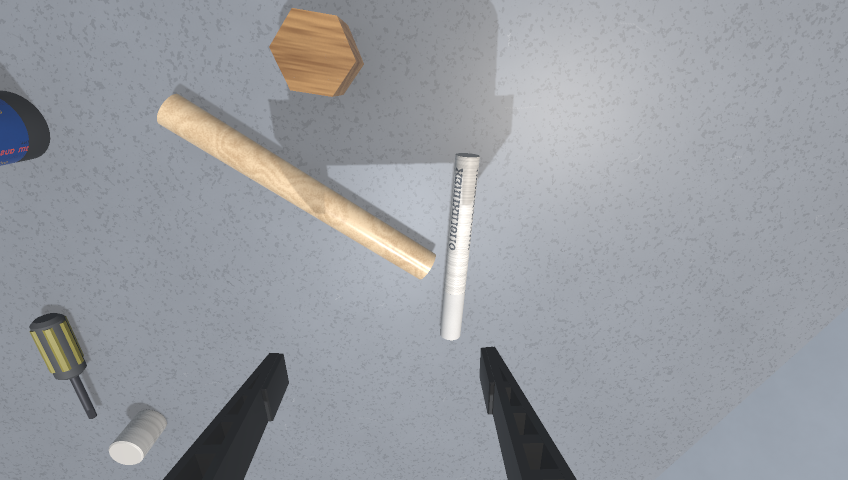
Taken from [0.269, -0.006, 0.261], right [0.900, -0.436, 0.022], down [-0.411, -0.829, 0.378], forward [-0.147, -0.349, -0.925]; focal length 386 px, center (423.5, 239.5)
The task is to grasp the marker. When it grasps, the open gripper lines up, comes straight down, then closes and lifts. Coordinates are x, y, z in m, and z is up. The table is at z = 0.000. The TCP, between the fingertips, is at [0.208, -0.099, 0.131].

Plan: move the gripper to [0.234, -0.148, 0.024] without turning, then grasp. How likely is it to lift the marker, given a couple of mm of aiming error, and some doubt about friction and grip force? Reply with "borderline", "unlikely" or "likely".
unlikely

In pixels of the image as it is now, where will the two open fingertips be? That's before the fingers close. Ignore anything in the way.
[402, 301] and [516, 298]

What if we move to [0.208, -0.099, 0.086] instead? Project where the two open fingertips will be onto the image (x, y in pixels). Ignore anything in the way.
[313, 309] and [466, 305]

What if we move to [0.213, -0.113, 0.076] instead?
[338, 315] and [482, 311]

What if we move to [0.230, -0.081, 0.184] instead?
[257, 426] and [559, 416]

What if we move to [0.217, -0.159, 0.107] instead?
[380, 413] and [533, 408]
